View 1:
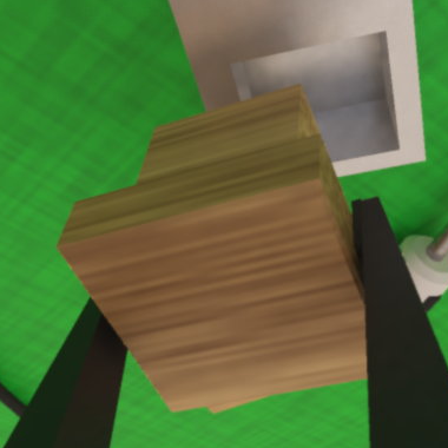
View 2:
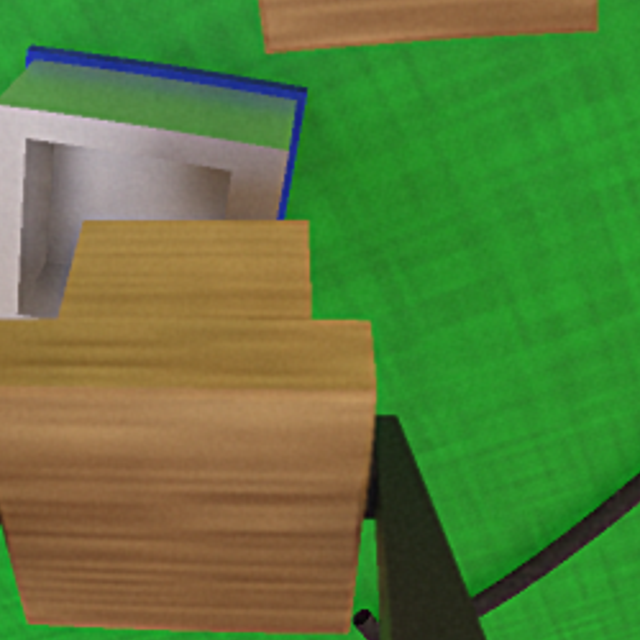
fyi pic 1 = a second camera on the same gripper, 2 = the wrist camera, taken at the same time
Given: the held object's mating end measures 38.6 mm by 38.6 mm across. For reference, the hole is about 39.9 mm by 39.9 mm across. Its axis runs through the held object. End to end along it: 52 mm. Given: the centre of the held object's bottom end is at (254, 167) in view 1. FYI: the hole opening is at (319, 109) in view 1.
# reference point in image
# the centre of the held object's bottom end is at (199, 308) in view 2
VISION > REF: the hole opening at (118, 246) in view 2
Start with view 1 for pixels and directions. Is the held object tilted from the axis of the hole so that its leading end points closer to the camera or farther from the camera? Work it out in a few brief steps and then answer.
If it were straight, the held object would be seen about 42° from end-on
It's seen about 36° from end-on
Its back end leans 42 - 36 = 6° closer to the camera, so its leading end points farther from the camera
Final answer: farther
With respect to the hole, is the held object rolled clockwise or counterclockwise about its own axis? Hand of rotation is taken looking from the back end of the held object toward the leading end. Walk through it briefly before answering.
Across its leading end, its midline runs from (186, 185) to (326, 147)
Matched to the hole, that would run from (182, 177) to (328, 157)
So it's rolled about 9° counterclockwise
Final answer: counterclockwise
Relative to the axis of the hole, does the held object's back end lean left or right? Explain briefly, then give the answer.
Leading end at (254, 167)
50 mm back along its center line: (234, 308)
If it were straight, that would be at (262, 325)
The difference has a component of 24.5 px left
At about 4.79 px/mm, that's 24.5 / 4.79 = 5.1 mm
Its back end leans asin(5.1 / 50) = 6° that way, so its leading end points right
Final answer: left
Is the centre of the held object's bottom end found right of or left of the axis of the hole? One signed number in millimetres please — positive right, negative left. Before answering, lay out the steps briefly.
Leading end at (254, 167), hole at (319, 109)
Gap along the axis ≈ 18.4 mm
Pushed straight in, it lands at (251, 122)
Its miss has a component of 68.7 px left
Scale that way ≈ 3.69 px/mm
Offset = 68.7 / 3.69 = 18.6 mm
Final answer: -18.6
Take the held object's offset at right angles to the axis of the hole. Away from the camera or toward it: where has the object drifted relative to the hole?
Away from it
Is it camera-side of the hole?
No.
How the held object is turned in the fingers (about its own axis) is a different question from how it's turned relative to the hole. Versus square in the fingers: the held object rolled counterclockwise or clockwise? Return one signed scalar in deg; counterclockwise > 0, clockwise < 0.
-2
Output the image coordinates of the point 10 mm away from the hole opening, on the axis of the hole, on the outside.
(323, 132)
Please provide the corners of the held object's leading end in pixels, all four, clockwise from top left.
(154, 127), (300, 83), (348, 205), (214, 238)
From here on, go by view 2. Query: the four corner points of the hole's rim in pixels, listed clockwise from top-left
(25, 138), (231, 170), (204, 347), (17, 314)
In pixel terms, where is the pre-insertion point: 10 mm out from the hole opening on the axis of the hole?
(107, 269)
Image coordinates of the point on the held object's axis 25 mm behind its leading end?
(189, 402)
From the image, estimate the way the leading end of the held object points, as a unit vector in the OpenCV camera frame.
[0.07, -0.67, 0.74]
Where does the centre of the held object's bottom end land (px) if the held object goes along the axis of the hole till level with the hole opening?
(211, 262)
